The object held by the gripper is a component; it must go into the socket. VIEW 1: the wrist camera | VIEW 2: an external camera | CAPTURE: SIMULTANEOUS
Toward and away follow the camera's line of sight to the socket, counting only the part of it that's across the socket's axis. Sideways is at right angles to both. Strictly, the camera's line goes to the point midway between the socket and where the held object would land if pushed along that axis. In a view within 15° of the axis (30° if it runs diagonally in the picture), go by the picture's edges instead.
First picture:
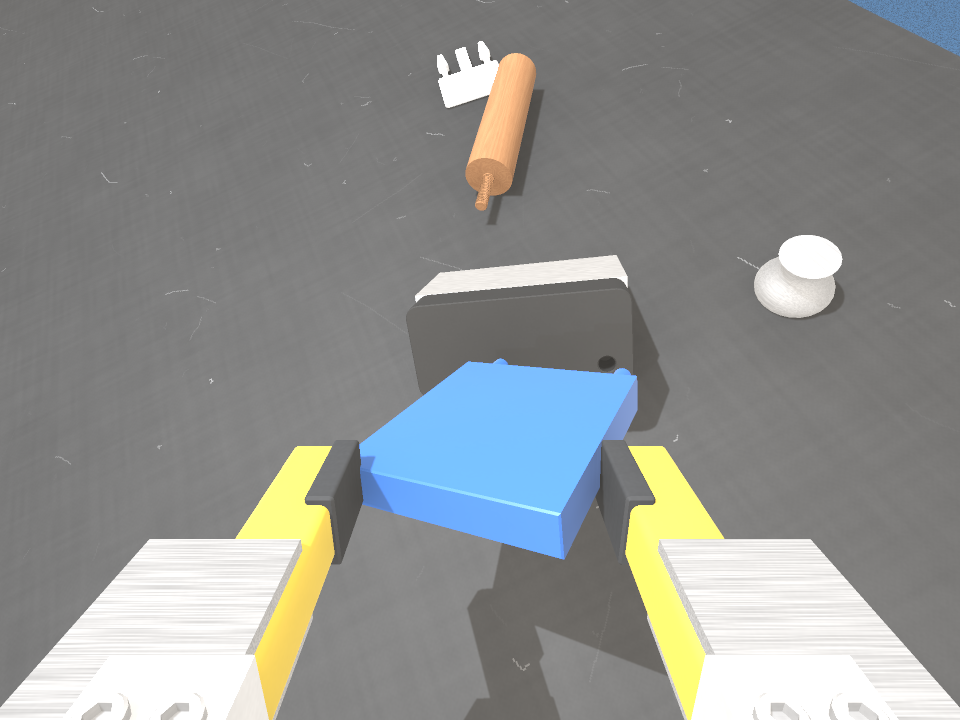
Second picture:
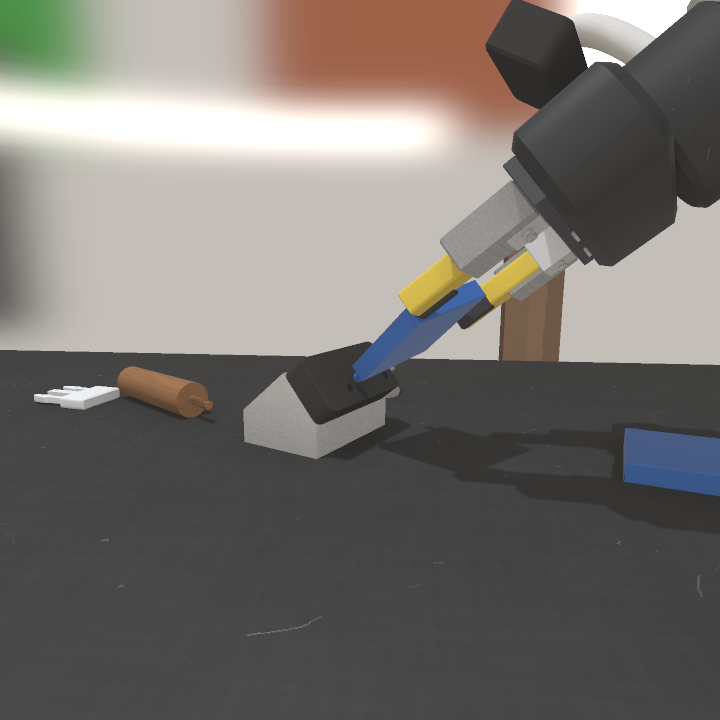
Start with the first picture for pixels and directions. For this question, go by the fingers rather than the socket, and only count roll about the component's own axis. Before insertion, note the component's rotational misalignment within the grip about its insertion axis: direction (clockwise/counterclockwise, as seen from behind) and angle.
Counterclockwise, 8°

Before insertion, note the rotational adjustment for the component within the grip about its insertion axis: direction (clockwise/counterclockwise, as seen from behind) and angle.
Clockwise, 8°

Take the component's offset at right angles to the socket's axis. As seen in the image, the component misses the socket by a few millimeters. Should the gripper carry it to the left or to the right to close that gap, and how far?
To the left, 4.2 mm

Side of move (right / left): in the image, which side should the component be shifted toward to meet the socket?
Left

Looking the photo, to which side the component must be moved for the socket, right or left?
Left

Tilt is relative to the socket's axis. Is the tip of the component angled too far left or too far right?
Too far right

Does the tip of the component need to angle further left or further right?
Further left

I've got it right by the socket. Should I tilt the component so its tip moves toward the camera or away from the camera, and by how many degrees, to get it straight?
Tip away from the camera, 3°

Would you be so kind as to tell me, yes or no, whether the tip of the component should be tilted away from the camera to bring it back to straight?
Yes

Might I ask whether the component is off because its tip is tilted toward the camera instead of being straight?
Yes

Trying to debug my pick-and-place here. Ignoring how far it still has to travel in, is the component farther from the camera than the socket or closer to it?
Closer
